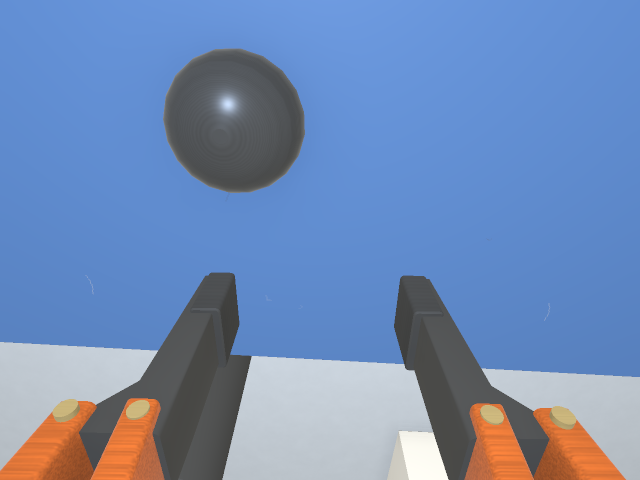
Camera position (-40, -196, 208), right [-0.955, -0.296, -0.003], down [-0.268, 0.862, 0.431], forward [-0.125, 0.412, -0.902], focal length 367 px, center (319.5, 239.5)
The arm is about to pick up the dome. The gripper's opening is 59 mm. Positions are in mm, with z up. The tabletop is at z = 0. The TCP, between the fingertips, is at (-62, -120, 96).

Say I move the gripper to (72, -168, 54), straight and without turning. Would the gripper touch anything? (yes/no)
no
